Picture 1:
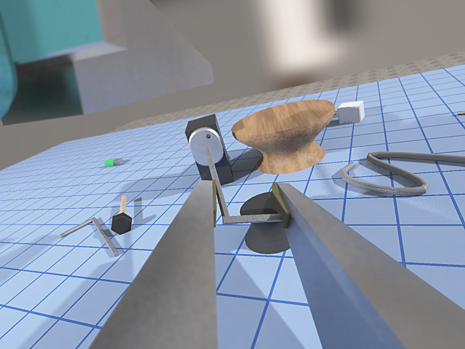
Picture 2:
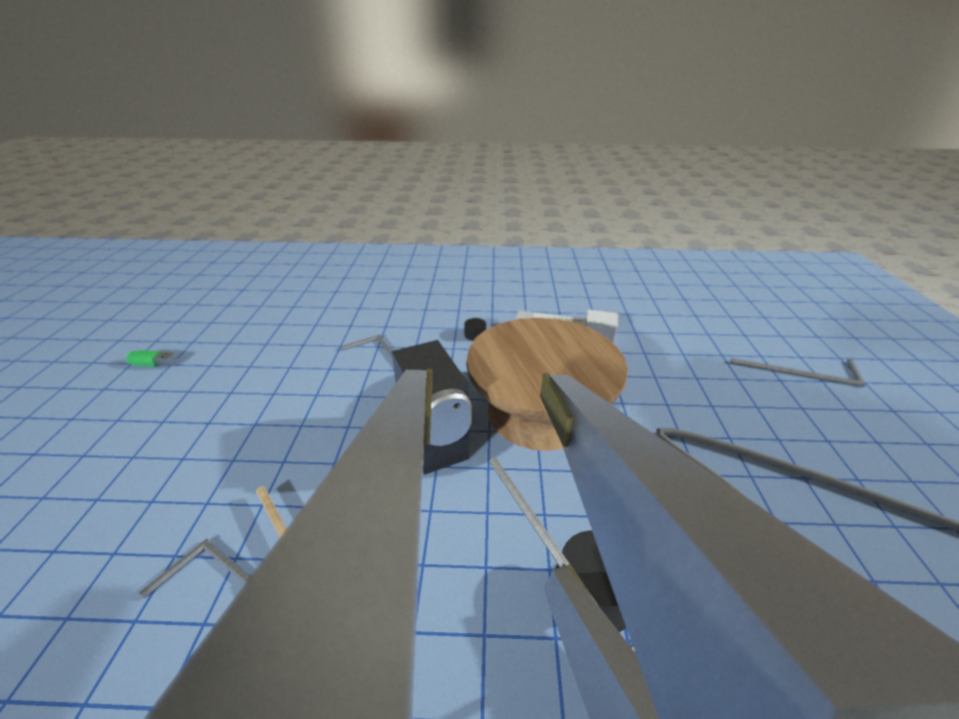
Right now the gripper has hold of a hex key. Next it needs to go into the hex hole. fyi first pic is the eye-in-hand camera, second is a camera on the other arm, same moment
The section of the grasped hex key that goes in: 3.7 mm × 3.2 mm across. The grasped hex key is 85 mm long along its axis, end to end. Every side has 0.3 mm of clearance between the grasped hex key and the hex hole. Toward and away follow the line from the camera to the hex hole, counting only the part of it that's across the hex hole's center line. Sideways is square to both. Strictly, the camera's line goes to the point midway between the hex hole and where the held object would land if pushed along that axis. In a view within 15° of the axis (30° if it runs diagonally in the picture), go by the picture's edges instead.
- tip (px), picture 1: [207, 148]
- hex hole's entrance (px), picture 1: [208, 136]
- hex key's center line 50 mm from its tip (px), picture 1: [216, 184]
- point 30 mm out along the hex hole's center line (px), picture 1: [208, 147]
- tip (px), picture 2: [492, 459]
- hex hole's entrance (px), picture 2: [456, 406]
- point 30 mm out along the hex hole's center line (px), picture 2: [482, 447]
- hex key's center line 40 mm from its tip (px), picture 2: [547, 540]
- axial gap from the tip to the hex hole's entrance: 39 mm
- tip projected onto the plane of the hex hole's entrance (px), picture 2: [456, 403]
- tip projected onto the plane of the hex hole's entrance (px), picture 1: [207, 134]
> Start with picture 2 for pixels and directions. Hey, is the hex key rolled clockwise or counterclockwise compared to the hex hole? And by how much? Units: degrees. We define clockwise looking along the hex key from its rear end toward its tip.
Hard to tell from this view: probably between 32 degrees clockwise and 13 degrees counterclockwise. A closer look or another angle would help.
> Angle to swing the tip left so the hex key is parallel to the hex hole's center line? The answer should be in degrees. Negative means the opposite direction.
-2
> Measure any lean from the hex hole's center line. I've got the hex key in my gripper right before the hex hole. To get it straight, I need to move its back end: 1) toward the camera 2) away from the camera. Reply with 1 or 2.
1
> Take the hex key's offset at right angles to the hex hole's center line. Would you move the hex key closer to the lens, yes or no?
No
